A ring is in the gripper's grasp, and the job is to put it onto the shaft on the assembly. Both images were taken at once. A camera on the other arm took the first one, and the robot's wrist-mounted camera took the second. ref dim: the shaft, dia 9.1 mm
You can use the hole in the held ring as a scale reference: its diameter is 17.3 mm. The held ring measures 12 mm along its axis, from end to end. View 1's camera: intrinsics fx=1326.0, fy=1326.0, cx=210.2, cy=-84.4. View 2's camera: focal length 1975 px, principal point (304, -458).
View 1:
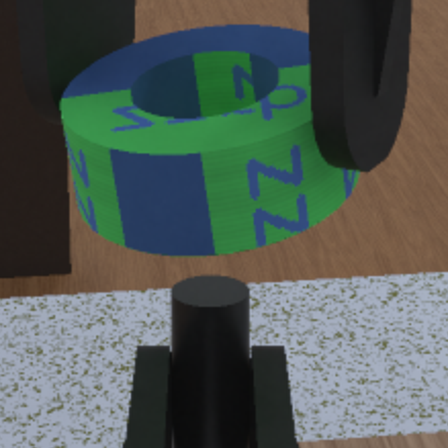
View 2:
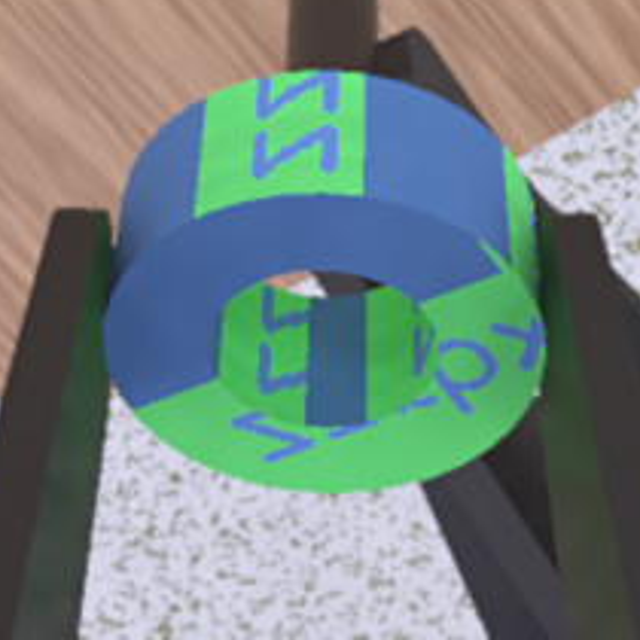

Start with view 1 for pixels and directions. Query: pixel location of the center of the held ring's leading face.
(218, 178)

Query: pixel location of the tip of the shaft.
(210, 290)

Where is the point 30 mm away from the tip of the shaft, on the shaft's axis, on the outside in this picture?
(208, 35)

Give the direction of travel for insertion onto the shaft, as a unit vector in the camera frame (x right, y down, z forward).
[0.01, 0.99, 0.12]

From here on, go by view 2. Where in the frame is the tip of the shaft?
(333, 167)

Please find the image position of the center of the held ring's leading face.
(327, 222)

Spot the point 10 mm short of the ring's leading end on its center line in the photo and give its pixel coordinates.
(324, 325)

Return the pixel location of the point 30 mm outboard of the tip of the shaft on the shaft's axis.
(334, 409)

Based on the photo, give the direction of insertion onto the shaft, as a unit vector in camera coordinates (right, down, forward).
[0.01, -0.28, 0.96]

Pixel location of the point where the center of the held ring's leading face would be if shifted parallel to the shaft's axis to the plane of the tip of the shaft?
(327, 135)

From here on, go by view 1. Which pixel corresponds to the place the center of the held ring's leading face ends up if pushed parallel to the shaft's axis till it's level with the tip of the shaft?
(218, 280)

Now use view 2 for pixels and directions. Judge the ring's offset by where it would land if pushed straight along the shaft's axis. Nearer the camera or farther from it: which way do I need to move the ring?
Farther from it.

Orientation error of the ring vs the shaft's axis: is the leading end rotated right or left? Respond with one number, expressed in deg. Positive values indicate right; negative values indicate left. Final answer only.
1

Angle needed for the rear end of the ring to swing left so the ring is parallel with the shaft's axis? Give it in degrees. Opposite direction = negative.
-1

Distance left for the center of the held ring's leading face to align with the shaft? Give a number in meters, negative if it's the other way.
-0.0005

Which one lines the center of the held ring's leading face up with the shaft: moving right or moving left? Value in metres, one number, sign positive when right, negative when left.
0.0005

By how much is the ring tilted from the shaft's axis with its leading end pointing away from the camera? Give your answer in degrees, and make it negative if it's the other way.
-13

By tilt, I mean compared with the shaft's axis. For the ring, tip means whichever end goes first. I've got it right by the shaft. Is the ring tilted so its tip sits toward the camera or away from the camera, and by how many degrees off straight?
Tip toward the camera, 13°

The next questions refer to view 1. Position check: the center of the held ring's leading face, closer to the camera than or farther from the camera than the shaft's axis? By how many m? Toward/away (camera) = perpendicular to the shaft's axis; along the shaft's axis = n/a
farther, 0.0030 m

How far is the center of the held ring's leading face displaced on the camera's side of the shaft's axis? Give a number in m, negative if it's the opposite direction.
-0.0030
